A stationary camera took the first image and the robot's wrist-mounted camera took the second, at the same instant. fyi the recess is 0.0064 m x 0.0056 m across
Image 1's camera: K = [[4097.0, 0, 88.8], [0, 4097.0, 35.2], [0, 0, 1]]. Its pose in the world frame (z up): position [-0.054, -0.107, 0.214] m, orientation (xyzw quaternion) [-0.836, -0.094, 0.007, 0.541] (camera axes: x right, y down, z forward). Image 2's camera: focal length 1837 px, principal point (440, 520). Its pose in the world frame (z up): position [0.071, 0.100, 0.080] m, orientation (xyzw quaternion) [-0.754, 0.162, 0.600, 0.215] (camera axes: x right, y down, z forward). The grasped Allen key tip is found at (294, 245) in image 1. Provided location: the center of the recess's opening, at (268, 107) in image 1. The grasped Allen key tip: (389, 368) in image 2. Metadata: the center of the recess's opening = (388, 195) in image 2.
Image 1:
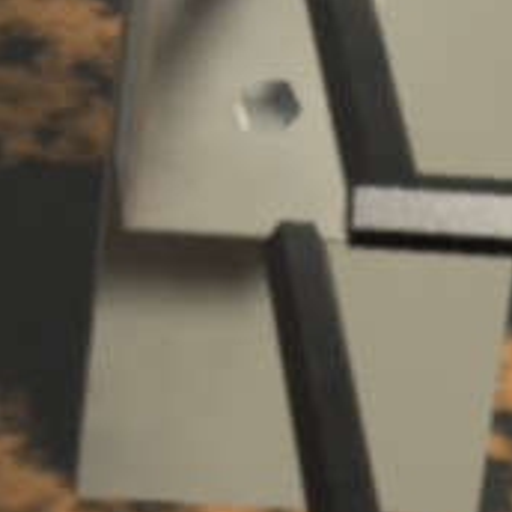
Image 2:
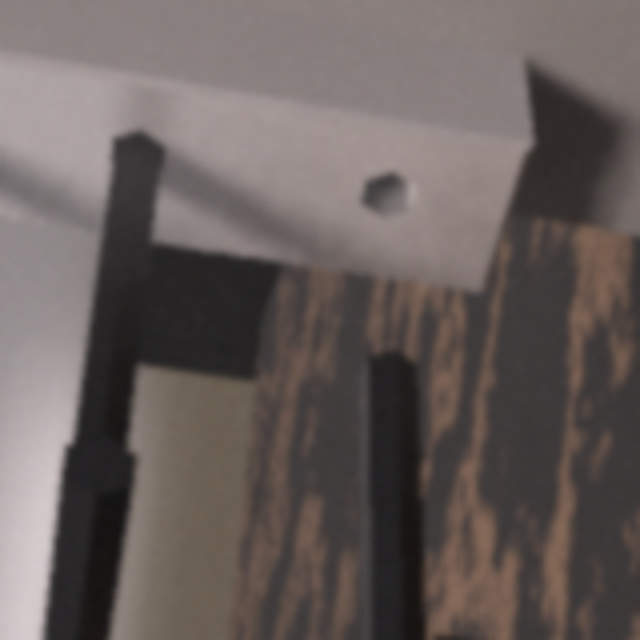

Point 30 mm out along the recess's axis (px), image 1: (296, 260)
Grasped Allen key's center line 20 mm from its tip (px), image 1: (315, 359)
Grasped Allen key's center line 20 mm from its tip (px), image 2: (392, 516)
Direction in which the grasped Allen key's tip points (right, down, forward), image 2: [-0.03, -0.73, 0.68]
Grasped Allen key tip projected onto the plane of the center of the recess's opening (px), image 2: (385, 195)
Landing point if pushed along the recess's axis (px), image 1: (268, 105)
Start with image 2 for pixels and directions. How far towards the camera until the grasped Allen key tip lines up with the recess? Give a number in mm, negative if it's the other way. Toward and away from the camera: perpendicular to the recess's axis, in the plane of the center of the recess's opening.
0.0
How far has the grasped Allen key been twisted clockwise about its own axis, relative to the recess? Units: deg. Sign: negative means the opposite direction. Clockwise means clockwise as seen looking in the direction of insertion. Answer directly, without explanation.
0
